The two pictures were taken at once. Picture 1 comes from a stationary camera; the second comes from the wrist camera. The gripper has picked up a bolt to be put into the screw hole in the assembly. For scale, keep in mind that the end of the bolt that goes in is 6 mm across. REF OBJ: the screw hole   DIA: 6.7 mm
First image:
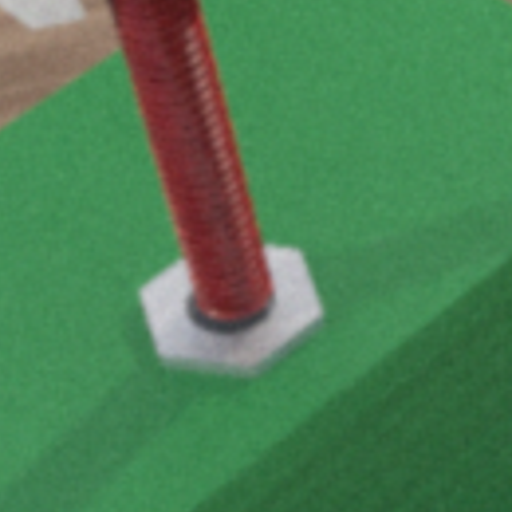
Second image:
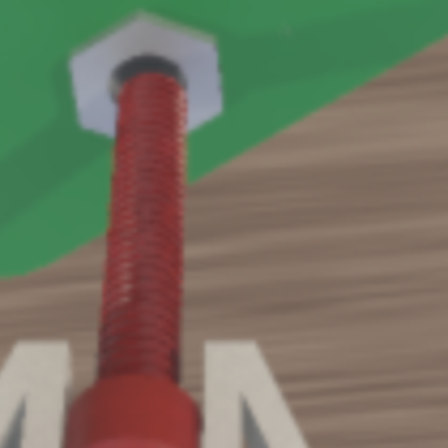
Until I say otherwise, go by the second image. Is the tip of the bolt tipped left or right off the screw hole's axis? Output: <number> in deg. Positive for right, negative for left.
3.3

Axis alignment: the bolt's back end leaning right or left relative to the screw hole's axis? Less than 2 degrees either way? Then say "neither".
Left

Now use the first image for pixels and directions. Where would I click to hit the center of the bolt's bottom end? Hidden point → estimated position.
[234, 292]

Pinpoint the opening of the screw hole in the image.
[230, 301]

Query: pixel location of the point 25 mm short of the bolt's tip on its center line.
[163, 36]

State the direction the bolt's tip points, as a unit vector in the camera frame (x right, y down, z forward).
[0.06, 0.67, 0.74]

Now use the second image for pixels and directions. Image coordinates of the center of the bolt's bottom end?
[152, 99]

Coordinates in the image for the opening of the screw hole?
[147, 86]

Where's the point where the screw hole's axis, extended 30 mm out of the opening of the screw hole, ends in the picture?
[156, 365]

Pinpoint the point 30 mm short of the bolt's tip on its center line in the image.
[137, 382]

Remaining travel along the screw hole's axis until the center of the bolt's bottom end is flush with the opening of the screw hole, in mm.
1.2 mm

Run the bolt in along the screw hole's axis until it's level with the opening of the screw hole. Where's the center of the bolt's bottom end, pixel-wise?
[152, 89]

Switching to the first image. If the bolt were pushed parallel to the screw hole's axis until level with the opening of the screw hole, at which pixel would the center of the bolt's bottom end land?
[237, 304]
